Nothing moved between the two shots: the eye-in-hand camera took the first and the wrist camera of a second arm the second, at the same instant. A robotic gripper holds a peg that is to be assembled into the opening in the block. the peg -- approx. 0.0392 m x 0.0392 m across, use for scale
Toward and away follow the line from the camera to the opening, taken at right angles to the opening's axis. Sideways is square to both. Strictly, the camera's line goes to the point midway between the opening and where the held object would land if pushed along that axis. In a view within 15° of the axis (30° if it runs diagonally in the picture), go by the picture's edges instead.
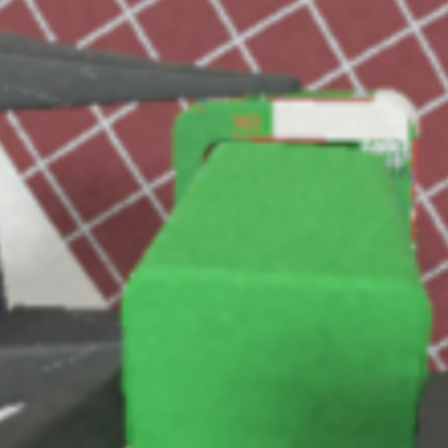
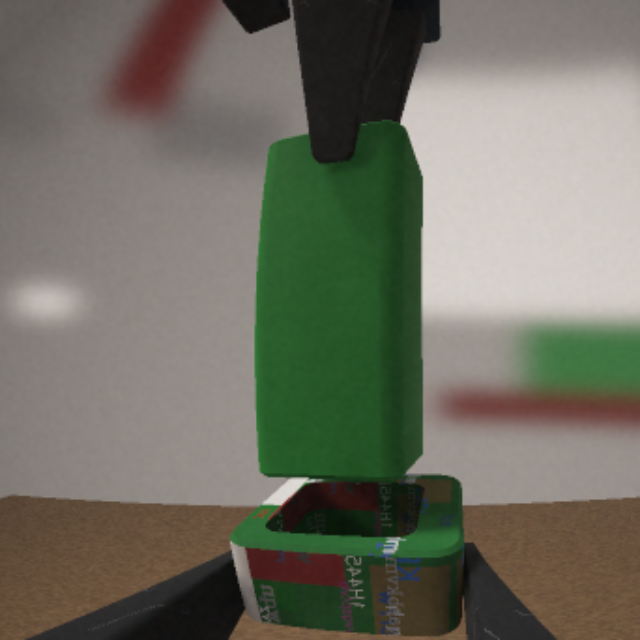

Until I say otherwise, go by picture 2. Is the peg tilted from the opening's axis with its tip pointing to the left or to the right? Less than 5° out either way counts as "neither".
neither
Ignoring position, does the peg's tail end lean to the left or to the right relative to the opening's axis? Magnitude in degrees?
Right, 1°
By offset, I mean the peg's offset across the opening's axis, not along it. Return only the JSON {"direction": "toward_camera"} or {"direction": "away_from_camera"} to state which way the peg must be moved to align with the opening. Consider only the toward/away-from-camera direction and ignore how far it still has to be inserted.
{"direction": "toward_camera"}
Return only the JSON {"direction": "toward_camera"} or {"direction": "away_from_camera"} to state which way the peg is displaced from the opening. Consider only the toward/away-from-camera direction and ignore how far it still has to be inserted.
{"direction": "away_from_camera"}
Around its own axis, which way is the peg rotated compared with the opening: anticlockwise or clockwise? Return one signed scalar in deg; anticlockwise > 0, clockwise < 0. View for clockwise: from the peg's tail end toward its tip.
-4
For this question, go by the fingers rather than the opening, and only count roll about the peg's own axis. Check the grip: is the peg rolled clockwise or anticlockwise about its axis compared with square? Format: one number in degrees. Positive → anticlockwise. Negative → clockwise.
-4
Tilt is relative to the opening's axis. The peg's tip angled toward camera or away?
toward
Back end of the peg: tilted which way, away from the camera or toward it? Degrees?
Away from the camera, 6°
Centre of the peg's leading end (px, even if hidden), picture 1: (294, 230)
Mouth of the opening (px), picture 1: (286, 222)
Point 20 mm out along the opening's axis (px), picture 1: (273, 247)
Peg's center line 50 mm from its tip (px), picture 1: (285, 307)
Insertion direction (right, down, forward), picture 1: [-0.03, -0.20, 0.98]
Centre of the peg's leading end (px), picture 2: (347, 465)
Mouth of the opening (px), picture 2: (351, 505)
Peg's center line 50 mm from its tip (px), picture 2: (345, 288)
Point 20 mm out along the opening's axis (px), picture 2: (346, 435)
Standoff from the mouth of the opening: 10.7 mm
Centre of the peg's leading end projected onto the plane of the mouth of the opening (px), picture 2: (349, 500)
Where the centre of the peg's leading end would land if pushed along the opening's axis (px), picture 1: (300, 217)
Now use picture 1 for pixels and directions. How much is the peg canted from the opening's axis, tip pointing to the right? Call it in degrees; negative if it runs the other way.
-5
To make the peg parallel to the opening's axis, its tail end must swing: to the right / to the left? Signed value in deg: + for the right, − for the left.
-5
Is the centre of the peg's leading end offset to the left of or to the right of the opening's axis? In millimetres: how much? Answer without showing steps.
Right, 2.5 mm
